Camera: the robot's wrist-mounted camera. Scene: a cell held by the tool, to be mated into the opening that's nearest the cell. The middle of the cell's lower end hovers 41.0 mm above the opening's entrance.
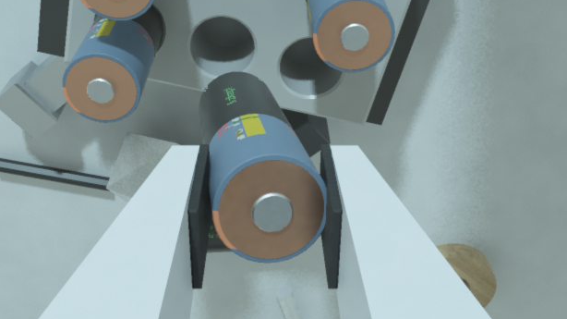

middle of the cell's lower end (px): (236, 108)
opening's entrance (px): (222, 48)
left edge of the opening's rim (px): (189, 44)
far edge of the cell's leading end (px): (233, 144)
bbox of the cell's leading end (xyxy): [198, 71, 273, 144]
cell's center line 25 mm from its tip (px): (245, 135)
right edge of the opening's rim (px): (254, 52)
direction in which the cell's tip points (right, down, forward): [-0.13, -0.30, 0.95]
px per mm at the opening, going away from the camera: 2.8
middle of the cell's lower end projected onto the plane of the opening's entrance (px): (241, 48)
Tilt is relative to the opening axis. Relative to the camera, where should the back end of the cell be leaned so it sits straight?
Away from the camera
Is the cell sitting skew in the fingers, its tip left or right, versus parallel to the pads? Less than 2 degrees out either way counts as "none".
left
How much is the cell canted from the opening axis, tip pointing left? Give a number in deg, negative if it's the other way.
6
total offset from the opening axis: 6.3 mm
